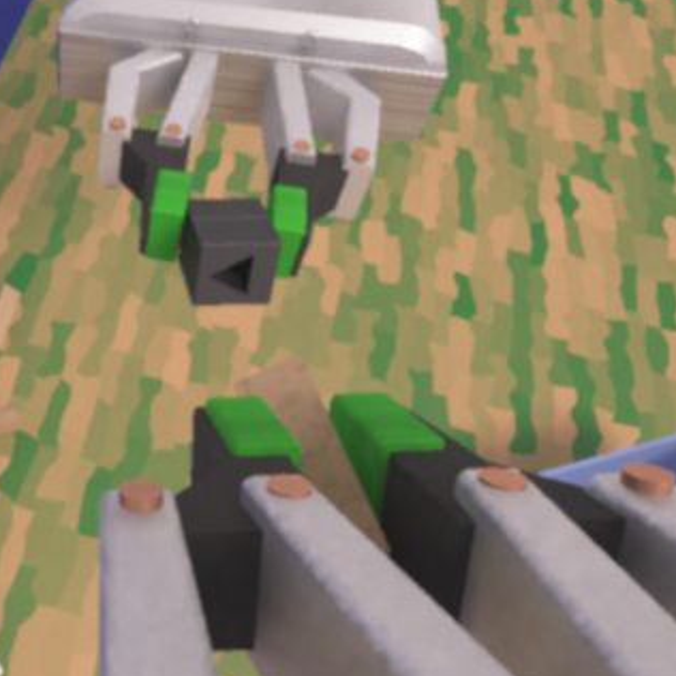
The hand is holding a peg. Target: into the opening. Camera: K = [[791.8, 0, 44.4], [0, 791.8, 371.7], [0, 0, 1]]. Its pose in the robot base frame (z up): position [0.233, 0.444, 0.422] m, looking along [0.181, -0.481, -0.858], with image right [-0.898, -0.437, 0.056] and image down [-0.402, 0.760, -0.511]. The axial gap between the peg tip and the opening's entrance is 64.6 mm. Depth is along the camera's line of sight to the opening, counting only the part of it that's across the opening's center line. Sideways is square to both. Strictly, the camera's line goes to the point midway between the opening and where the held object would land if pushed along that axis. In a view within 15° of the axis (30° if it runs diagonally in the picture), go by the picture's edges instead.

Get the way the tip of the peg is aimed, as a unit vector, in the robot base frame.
[0.42, -0.84, -0.35]
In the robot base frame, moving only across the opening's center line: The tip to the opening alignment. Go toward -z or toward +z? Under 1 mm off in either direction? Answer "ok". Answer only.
-z
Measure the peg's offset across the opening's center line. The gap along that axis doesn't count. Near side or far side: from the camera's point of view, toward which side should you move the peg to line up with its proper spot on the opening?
Far side
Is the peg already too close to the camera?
Yes
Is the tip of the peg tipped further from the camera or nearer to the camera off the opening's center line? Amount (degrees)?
0°
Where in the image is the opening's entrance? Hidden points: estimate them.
(236, 275)
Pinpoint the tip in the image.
(273, 381)
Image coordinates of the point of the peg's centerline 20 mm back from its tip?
(310, 474)
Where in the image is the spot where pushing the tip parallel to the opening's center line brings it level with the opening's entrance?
(198, 195)
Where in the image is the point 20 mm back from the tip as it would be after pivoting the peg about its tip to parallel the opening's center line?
(310, 474)
